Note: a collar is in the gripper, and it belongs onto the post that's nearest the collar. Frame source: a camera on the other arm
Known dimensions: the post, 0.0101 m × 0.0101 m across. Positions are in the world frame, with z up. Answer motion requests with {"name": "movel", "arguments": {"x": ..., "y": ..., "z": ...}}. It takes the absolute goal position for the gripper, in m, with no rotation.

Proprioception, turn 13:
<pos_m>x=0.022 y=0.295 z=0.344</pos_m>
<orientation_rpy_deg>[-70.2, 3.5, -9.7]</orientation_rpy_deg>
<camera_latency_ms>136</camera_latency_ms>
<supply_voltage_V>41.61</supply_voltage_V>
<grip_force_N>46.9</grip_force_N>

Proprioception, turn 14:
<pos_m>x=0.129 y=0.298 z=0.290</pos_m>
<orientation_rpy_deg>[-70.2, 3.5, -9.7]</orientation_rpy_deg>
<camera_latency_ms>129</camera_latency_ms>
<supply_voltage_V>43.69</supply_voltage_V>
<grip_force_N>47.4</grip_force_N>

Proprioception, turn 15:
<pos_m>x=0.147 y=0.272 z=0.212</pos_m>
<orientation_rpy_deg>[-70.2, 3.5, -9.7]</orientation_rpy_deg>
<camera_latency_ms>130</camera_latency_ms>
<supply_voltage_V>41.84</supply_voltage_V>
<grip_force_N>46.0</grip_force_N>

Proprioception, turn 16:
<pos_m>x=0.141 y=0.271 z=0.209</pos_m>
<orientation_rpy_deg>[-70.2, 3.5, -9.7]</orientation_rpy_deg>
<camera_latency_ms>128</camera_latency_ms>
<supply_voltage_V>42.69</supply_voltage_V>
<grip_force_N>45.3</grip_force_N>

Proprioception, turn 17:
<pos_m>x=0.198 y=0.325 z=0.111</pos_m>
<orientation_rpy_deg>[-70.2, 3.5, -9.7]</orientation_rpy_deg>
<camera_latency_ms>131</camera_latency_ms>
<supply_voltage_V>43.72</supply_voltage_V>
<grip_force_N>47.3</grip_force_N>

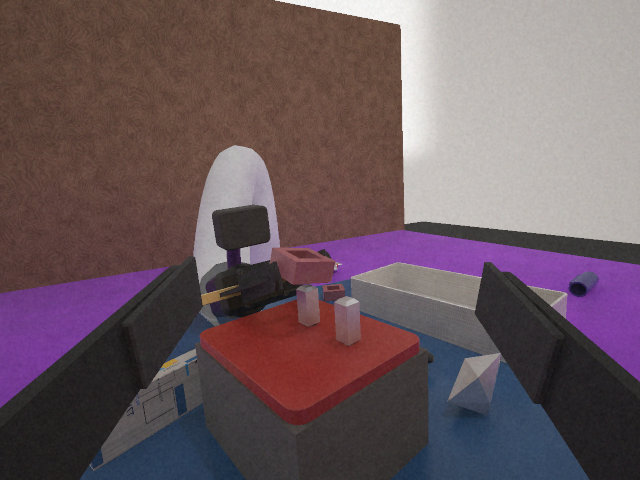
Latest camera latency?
131 ms
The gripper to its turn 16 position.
{"name": "movel", "arguments": {"x": 0.141, "y": 0.271, "z": 0.209}}
